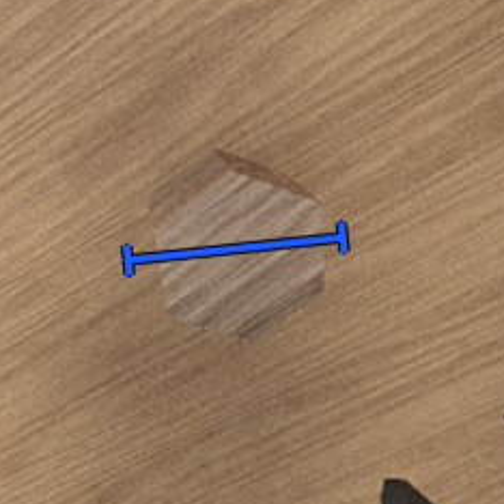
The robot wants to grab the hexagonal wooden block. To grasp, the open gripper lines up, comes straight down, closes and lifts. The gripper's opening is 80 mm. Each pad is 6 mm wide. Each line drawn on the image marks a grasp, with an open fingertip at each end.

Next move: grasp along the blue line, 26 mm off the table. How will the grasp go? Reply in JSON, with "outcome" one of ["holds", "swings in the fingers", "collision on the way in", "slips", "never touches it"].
{"outcome": "holds"}
